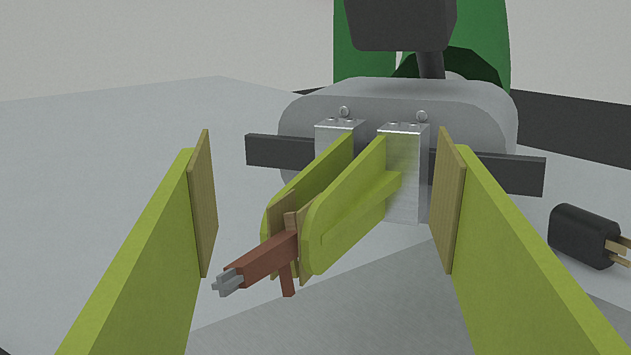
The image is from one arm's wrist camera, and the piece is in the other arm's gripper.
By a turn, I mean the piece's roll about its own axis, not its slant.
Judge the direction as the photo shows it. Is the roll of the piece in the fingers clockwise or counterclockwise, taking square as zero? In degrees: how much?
counterclockwise, 13 deg
